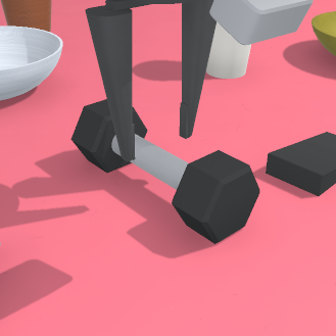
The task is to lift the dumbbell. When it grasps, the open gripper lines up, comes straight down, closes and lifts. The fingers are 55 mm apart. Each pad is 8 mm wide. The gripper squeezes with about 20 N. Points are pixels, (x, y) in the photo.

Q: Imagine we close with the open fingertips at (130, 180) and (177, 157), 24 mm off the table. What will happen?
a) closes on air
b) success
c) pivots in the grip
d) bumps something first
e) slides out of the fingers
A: b
